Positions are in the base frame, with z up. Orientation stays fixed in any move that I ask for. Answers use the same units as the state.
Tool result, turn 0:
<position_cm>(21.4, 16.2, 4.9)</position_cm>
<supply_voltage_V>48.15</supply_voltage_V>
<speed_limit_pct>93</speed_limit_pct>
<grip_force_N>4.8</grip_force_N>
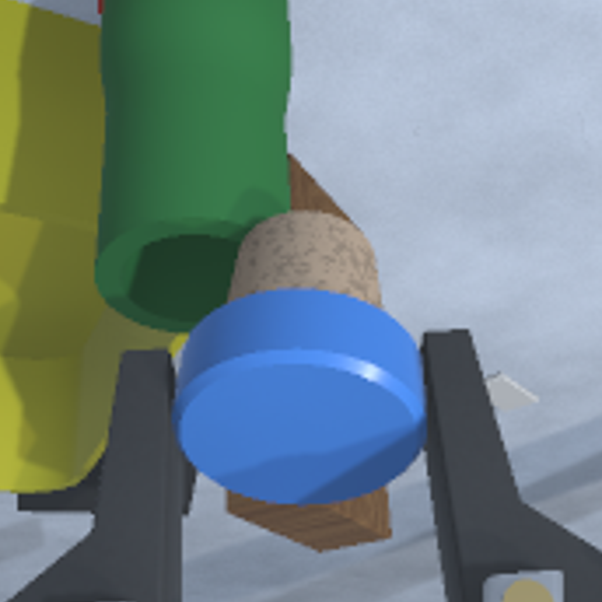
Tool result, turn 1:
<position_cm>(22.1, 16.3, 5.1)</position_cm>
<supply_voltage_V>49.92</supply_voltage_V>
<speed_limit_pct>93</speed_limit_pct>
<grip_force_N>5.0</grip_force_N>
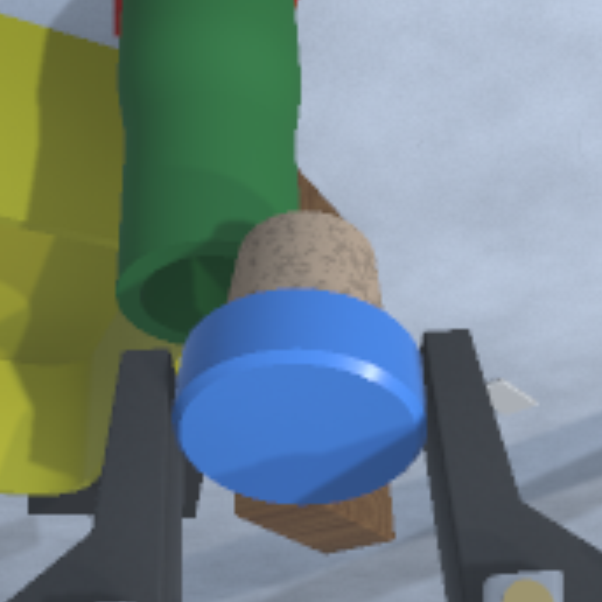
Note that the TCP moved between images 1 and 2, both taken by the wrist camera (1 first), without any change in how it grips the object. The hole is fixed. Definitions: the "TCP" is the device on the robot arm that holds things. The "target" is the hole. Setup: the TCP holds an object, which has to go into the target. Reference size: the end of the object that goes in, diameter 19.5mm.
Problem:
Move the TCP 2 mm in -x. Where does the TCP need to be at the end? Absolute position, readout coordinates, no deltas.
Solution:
(21.9, 16.3, 5.1)
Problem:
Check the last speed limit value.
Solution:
93%
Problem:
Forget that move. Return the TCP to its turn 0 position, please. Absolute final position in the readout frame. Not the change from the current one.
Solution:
(21.4, 16.2, 4.9)
